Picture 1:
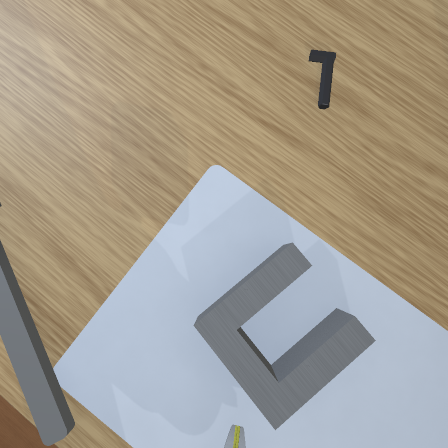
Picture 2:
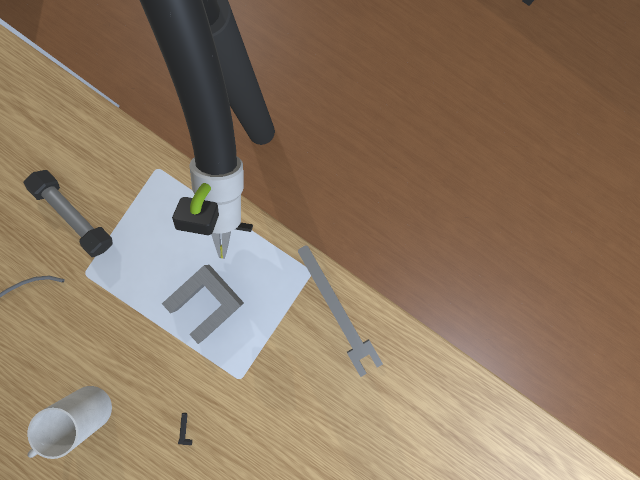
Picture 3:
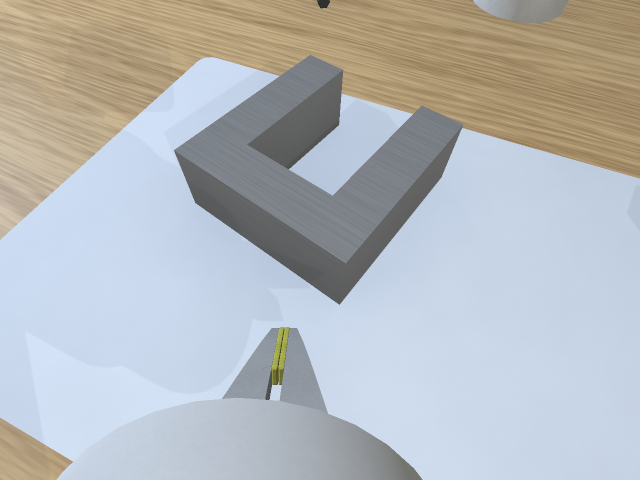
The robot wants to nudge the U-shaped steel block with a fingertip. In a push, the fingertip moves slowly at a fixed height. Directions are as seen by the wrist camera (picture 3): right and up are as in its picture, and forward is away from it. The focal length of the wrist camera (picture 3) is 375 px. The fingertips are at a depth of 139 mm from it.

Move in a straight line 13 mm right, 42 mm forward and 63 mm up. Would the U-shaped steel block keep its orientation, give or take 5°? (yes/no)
no

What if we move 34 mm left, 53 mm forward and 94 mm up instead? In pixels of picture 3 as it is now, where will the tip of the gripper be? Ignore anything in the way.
(227, 122)
